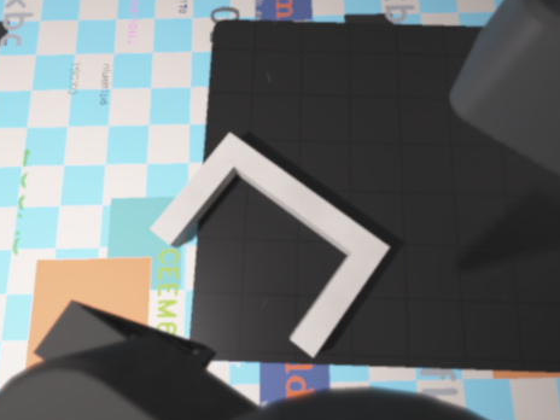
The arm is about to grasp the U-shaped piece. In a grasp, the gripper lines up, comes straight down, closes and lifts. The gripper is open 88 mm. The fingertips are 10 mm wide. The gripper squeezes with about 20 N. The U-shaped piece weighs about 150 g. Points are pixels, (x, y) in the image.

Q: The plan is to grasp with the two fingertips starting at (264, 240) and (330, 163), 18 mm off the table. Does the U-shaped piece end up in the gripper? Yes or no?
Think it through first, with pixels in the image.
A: Way in: clear.
The fingers overlap it by 4 mm from their tips.
Width at the pads: 22 mm
Once gripped, the pads press on it head-on.
Weight: about 150 g
Center of mass: (280, 225), 27 mm horizontally from the middle of where it's gripped
The pads can hold that.
Answer: Yes
